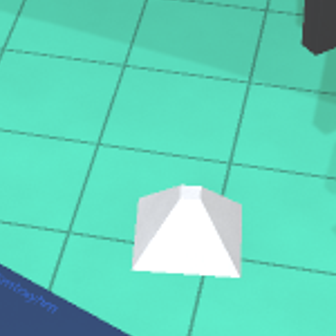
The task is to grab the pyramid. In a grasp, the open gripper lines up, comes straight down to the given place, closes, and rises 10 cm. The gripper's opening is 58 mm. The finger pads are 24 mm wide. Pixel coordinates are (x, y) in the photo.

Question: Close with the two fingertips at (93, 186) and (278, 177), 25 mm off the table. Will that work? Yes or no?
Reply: No
